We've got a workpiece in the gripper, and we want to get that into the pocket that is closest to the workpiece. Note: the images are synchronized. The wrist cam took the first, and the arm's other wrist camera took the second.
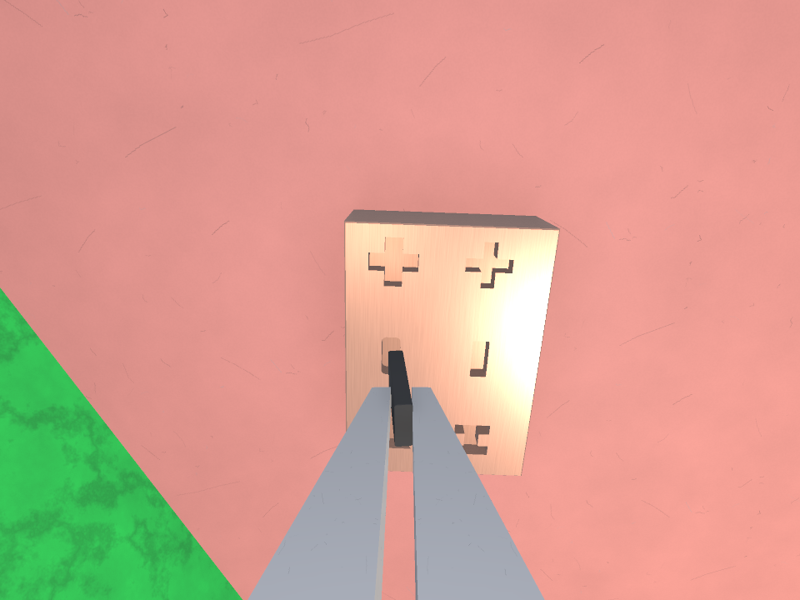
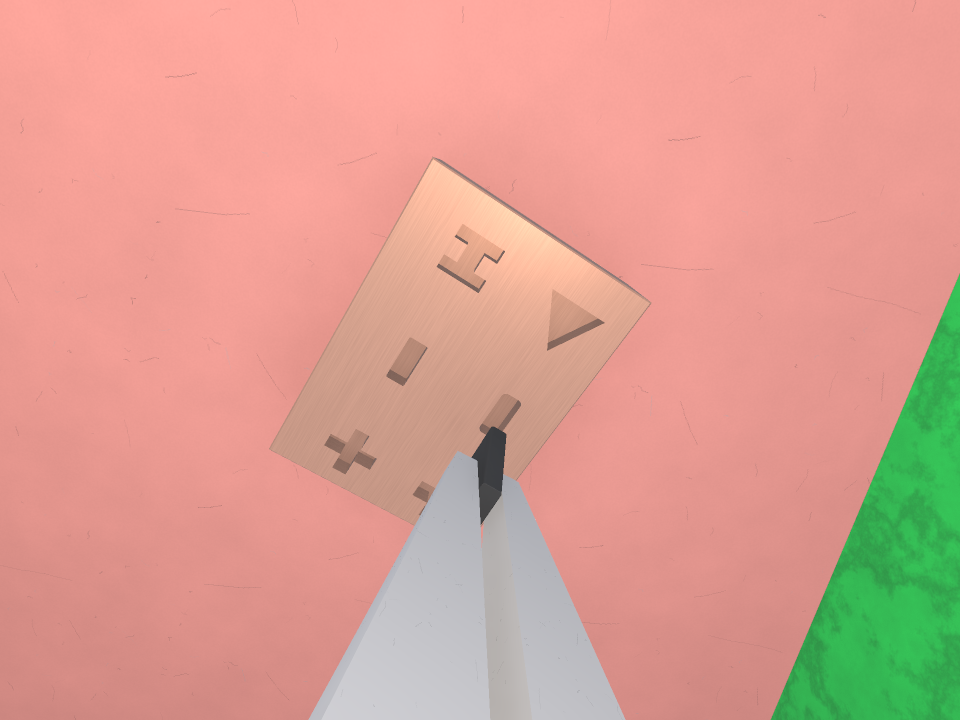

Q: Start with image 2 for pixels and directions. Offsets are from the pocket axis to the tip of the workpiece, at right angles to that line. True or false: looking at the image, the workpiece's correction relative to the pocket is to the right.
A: True

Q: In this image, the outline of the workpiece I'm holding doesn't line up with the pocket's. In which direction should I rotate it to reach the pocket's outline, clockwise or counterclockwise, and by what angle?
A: Clockwise, 2°.

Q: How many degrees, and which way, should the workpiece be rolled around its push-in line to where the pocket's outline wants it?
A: 2° clockwise.

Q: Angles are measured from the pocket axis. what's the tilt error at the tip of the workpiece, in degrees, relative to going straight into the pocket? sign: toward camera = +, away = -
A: -3°

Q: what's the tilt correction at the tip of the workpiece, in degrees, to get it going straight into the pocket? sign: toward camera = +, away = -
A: +3°

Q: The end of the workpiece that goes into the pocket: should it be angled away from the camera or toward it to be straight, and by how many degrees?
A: Toward the camera, 3°

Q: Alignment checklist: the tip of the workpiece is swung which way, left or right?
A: right

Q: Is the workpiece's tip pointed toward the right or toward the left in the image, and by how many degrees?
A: Toward the right, 4°

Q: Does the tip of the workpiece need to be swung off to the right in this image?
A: No.

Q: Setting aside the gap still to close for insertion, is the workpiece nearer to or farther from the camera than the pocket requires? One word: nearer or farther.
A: farther
